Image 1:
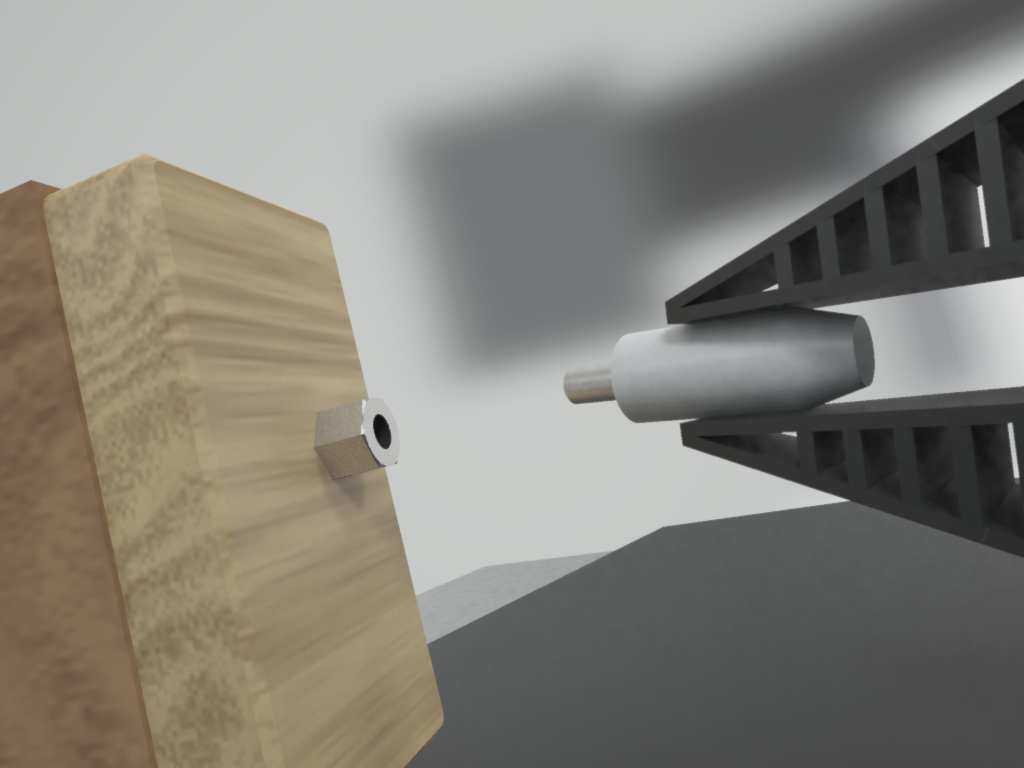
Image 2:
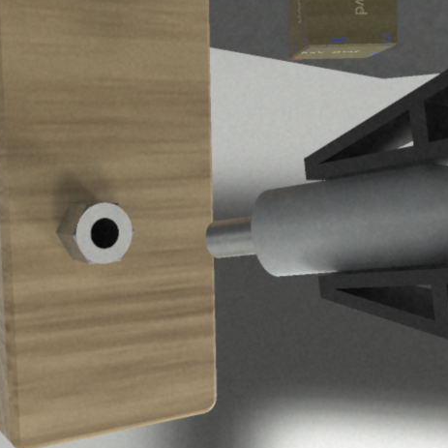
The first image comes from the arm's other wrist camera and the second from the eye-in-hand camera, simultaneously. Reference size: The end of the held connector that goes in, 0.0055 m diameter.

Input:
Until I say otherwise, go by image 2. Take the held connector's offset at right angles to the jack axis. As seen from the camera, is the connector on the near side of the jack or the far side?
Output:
far
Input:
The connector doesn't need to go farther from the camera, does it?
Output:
No, it doesn't.
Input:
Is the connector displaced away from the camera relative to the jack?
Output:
Yes
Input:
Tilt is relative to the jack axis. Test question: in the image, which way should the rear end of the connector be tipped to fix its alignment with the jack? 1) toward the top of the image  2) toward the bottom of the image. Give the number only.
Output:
2
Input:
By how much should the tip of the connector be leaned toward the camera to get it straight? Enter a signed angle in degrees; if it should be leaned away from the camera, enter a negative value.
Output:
-21°
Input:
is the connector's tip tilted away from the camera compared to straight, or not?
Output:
no
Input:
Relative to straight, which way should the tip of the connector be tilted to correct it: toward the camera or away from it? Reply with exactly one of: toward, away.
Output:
away
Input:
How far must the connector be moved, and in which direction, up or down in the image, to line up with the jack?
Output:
1.8 mm down
